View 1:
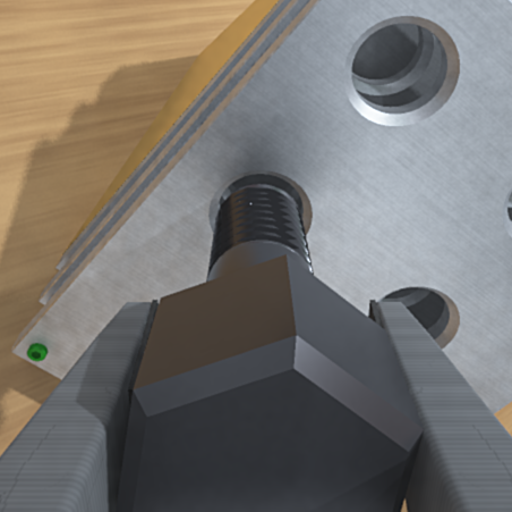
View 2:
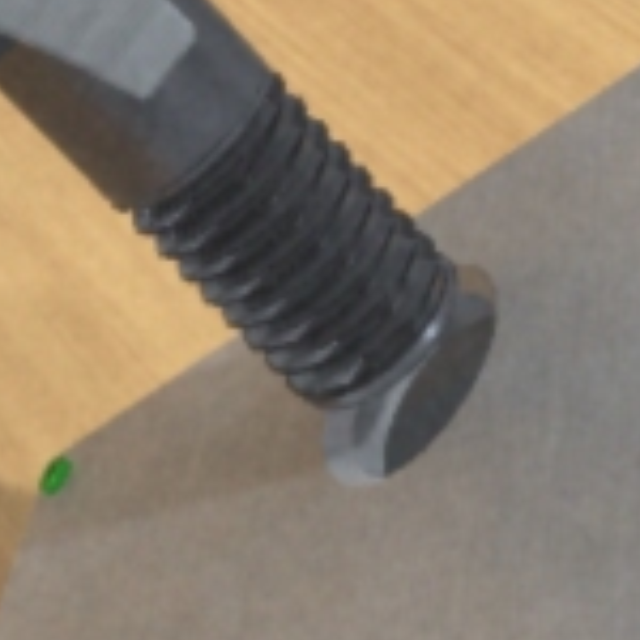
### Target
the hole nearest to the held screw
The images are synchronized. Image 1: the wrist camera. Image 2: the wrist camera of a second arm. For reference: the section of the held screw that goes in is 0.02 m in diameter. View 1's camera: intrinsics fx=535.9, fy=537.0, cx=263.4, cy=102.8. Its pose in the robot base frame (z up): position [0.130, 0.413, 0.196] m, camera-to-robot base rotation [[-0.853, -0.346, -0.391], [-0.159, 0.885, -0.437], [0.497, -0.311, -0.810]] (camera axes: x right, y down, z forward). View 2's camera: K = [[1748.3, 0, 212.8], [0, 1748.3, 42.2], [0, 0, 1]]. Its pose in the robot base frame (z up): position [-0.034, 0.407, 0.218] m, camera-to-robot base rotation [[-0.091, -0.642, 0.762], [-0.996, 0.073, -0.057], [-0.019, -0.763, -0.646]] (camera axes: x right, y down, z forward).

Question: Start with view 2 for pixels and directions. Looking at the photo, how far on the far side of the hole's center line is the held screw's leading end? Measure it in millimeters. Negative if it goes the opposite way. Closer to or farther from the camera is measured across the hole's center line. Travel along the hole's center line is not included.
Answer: 0.2
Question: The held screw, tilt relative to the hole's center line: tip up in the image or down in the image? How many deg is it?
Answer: Down, 10 degrees
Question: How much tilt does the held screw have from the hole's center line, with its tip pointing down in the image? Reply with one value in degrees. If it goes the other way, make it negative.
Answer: 10
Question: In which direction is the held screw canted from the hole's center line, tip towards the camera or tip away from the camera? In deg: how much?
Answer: Away, 2 degrees
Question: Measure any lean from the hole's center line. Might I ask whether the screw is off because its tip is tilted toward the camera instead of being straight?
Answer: No
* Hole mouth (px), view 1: (260, 216)
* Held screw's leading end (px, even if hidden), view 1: (259, 222)
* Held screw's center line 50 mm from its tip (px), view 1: (263, 377)
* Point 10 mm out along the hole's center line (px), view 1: (260, 242)
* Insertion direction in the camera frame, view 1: [0.00, -0.37, 0.93]
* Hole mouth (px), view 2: (407, 371)
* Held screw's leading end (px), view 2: (381, 336)
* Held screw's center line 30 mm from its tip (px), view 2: (177, 120)
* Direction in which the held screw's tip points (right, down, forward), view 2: [0.65, 0.70, 0.29]
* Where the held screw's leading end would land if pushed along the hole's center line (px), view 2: (414, 359)
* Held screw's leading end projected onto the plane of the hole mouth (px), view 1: (259, 211)
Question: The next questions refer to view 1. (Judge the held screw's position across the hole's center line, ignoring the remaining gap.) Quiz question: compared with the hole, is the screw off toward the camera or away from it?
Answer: Toward it
